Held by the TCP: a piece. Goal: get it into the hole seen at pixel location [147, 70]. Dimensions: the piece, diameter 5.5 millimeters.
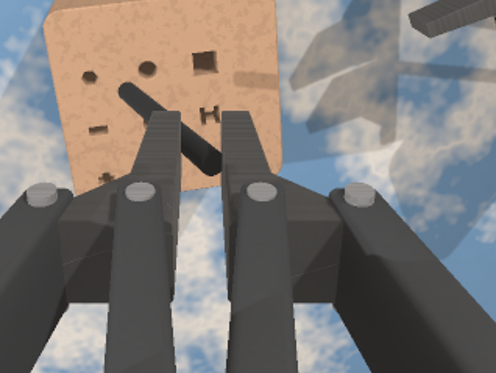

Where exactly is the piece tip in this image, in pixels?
(127, 91)
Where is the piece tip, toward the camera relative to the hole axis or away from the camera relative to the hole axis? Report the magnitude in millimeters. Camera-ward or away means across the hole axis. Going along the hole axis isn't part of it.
4.4 mm toward
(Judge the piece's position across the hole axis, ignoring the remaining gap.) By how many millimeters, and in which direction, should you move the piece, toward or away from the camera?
4.4 mm away from the camera
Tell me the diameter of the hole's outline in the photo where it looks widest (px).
18
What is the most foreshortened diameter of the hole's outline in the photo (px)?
17
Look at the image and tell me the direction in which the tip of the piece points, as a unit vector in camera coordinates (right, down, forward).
[-0.42, -0.25, 0.87]
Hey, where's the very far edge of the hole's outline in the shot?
(148, 79)
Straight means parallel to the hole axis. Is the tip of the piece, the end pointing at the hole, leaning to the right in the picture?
No
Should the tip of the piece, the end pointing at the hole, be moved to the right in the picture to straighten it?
Yes
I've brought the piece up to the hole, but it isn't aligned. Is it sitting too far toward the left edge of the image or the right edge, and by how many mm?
The left edge, 6.8 mm
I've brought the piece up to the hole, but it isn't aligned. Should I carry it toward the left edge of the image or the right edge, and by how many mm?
The right edge, 6.8 mm
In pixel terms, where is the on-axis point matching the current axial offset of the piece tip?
(152, 103)
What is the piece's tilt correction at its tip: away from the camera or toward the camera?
The tip needs 4° toward the camera.
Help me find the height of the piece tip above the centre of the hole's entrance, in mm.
28.2
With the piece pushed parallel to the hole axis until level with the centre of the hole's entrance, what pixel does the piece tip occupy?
(126, 59)
